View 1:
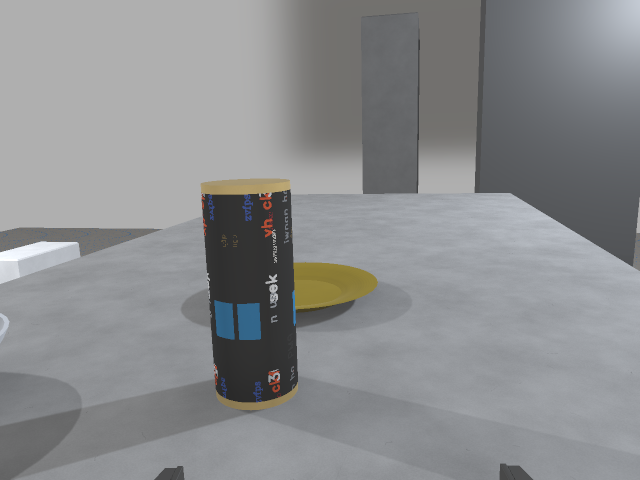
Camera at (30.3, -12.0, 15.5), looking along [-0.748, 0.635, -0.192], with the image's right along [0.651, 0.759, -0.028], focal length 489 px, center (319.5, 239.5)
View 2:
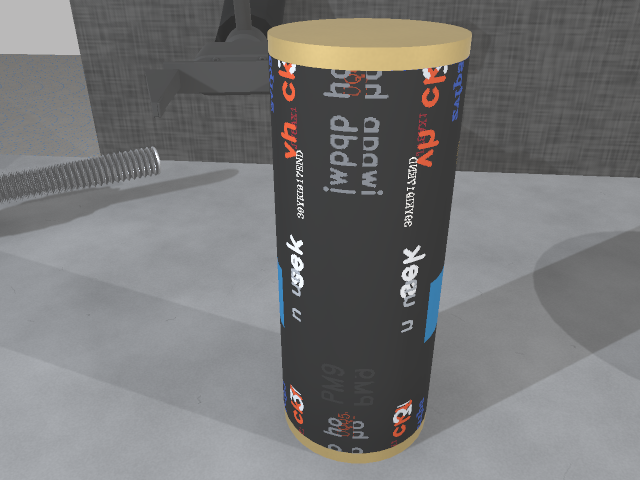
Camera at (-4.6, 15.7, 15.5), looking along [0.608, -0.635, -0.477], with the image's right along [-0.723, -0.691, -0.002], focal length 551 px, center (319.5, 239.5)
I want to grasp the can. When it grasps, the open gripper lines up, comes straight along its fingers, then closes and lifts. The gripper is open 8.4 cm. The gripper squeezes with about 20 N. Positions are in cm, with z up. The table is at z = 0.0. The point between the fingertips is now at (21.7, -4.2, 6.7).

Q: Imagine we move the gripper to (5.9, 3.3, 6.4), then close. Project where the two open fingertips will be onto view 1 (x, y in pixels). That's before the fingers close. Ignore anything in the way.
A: (184, 299) and (321, 296)

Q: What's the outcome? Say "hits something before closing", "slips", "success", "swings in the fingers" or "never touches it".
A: success

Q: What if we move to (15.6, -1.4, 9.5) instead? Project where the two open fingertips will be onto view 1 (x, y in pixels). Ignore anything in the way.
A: (176, 305) and (392, 301)

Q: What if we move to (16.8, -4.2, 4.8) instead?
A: (126, 456) and (364, 454)

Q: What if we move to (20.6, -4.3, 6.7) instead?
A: (165, 459) and (460, 457)
